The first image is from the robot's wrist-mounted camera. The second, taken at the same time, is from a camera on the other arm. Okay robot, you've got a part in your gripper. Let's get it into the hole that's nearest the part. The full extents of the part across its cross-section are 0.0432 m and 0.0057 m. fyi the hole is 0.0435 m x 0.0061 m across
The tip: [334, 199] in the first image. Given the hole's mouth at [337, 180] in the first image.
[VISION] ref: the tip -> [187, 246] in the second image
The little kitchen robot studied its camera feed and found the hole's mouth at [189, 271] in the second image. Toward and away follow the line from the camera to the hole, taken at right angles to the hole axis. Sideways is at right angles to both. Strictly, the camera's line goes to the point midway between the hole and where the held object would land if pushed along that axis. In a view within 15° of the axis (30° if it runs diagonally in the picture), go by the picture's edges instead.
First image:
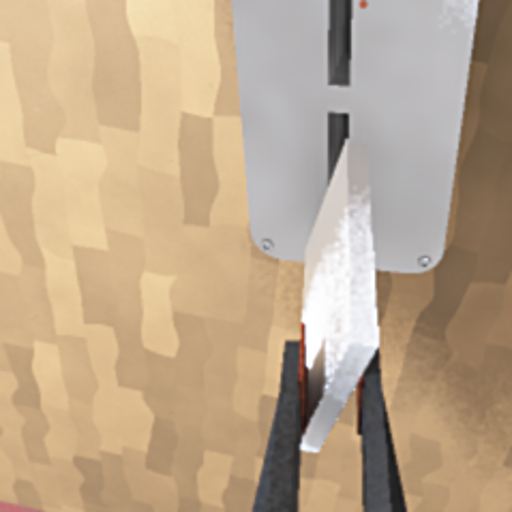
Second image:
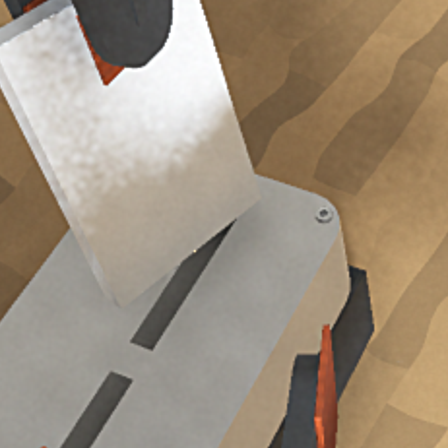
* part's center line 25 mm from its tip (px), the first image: [333, 259]
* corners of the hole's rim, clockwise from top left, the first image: [327, 111], [349, 113], [345, 241], [327, 239]
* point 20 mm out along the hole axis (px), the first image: [325, 216]
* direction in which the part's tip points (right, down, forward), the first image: [-0.01, -0.70, 0.72]
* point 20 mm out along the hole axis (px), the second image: [170, 222]
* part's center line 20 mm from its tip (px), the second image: [161, 183]
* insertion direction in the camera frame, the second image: [0.03, 0.58, 0.81]
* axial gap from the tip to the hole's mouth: 7 mm
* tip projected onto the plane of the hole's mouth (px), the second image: [193, 263]
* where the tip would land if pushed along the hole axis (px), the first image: [338, 187]

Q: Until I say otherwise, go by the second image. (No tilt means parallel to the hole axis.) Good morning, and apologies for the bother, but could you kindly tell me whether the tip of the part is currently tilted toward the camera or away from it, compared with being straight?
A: Toward

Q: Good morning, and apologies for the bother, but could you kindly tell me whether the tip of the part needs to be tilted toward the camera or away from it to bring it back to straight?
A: Away

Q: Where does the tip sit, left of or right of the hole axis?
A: right

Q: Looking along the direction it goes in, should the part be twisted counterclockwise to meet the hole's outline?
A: Yes.

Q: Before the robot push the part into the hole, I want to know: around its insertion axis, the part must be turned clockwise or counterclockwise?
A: Counterclockwise

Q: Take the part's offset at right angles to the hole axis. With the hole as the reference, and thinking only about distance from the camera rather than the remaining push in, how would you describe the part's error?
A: Further from the camera than the target

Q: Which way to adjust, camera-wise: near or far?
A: Near.

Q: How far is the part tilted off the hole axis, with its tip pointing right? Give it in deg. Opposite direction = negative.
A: 0.4

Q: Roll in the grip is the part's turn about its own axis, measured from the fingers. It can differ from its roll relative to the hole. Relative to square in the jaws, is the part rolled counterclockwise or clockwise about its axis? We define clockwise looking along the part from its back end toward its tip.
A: clockwise

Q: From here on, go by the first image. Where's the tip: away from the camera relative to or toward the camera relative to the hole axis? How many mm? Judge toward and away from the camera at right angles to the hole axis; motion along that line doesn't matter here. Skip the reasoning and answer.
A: 2 mm away

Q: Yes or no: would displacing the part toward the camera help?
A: Yes

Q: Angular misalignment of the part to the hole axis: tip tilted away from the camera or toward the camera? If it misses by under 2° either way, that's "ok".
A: toward
